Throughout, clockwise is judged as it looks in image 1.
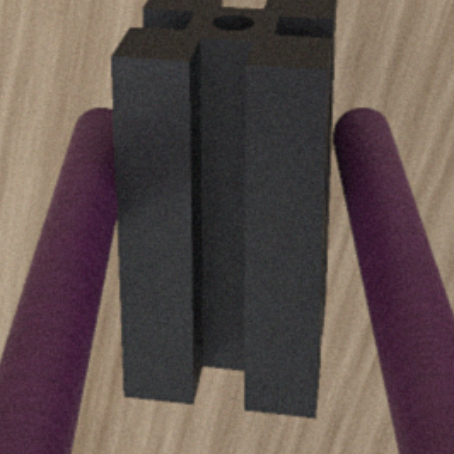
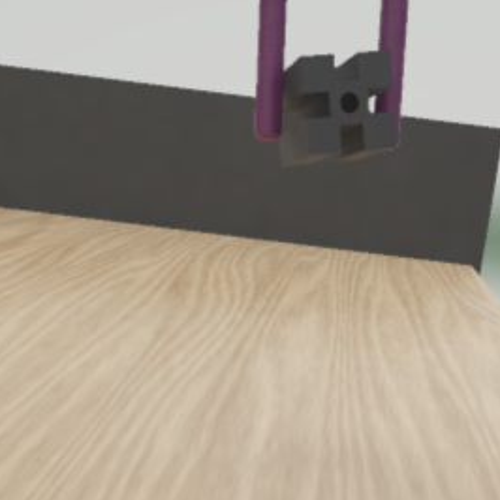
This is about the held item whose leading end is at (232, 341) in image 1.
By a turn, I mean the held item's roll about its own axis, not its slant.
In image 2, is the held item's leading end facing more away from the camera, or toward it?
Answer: toward
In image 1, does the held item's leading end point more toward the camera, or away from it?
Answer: away
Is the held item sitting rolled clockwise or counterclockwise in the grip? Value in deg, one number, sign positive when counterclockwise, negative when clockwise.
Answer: -8.5
